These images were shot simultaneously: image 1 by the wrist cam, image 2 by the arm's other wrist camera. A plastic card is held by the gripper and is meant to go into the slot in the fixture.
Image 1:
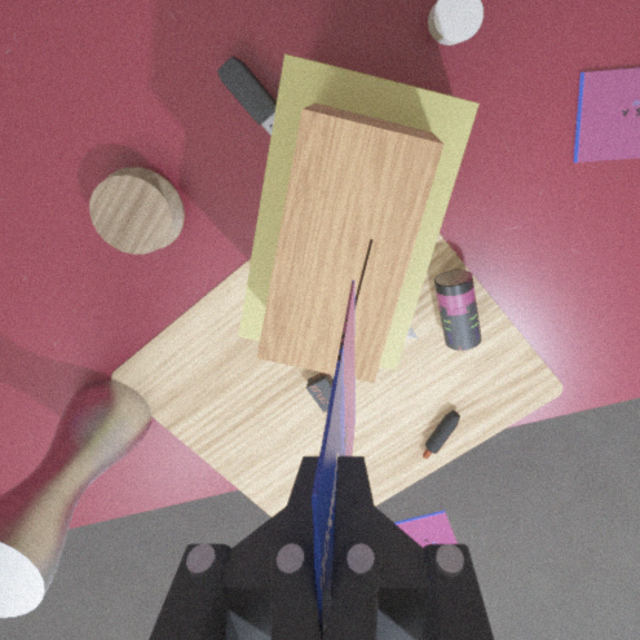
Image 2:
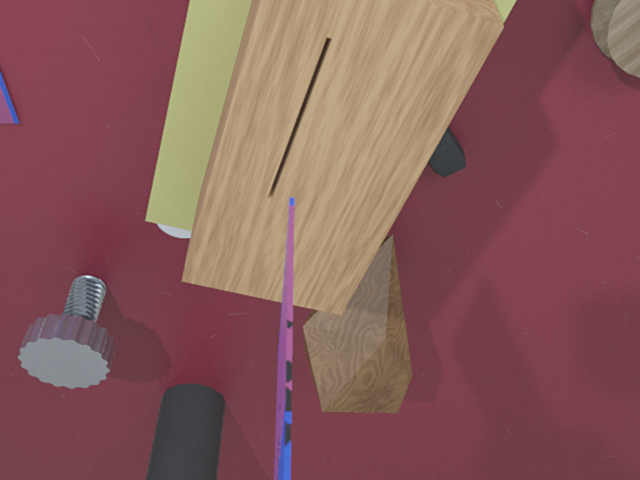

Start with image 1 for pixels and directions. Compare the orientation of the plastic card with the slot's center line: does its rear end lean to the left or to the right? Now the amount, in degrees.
1 degree left
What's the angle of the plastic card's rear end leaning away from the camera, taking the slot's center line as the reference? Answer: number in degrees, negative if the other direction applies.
-2
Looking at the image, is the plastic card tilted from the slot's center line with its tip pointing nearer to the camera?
No
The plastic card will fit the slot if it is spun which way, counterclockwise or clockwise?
clockwise
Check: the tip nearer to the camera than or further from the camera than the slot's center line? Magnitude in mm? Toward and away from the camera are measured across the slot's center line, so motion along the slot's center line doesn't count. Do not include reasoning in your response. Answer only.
4.0 mm nearer
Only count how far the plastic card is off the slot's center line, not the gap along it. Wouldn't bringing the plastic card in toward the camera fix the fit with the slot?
No
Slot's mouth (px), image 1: [357, 295]
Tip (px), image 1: [353, 354]
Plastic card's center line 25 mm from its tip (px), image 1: [348, 400]
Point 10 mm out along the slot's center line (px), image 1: [356, 305]
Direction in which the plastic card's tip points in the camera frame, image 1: [0.04, -0.31, 0.95]
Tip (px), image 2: [285, 286]
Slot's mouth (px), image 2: [296, 126]
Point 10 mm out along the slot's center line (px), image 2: [295, 148]
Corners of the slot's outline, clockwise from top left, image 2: [325, 40], [330, 42], [272, 196], [268, 195]
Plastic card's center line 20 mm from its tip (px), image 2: [283, 366]
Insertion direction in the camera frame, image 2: [0.00, -0.70, 0.71]
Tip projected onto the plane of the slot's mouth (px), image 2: [293, 138]
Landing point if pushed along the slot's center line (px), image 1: [358, 287]
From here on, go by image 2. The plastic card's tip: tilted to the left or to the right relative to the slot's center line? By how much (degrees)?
1 degree left
